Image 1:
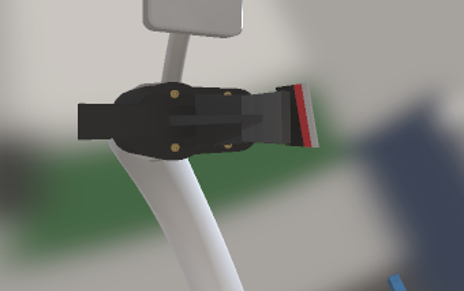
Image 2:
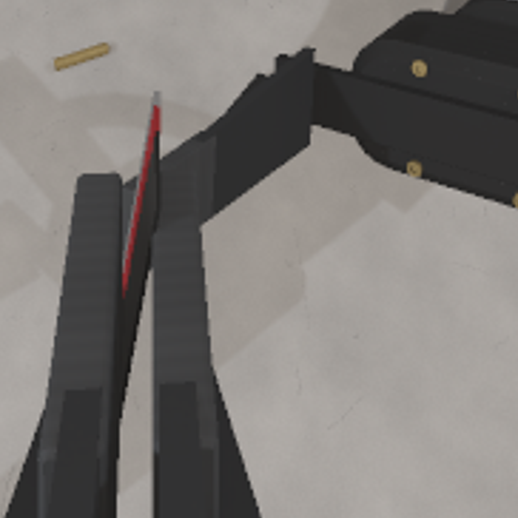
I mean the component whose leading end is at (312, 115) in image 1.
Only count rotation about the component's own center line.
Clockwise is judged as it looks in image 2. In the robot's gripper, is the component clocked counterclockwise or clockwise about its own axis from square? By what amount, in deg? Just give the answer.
Clockwise, 10 deg
